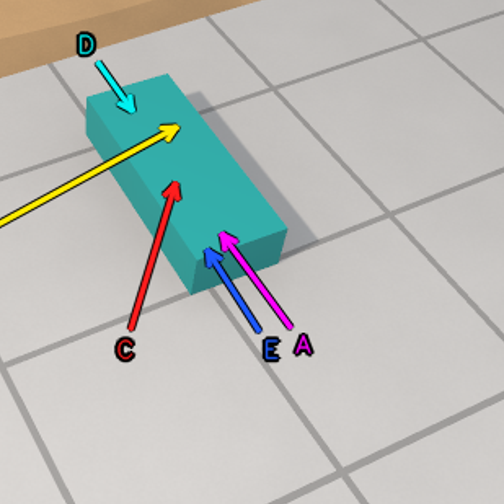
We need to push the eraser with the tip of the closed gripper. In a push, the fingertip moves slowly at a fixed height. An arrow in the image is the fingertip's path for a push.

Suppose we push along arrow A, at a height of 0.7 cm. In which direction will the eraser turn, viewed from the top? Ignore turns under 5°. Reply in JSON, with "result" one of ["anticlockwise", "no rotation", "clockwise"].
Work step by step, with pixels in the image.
The push goes from (290, 326) to (222, 234).
In the image, it goes mostly up.
The center of mass is at (178, 177).
The push's line passes through the center of mass.
Pushing up, through the center of mass, slides it with almost no turn.
Answer: {"result": "no rotation"}
